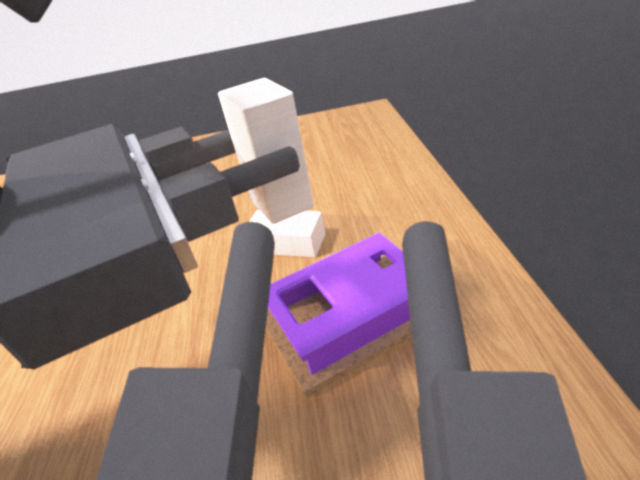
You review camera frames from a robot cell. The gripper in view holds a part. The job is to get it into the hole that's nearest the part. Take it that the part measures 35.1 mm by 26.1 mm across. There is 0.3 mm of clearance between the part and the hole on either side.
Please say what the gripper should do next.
It's lined up and straight, so slide it straight in.
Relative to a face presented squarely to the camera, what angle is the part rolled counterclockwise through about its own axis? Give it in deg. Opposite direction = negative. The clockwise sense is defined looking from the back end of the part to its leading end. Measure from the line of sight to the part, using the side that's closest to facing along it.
17
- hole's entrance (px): (305,298)
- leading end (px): (281,203)
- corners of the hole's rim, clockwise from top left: (277,291), (310,275), (334,304), (299,323)
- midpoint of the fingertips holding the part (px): (277,143)
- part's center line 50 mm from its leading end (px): (260,118)
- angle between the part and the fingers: 90 deg
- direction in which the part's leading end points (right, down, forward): [0.15, 0.77, 0.62]
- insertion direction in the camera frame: [0.15, 0.77, 0.62]
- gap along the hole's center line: 77 mm
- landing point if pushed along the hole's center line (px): (305,298)
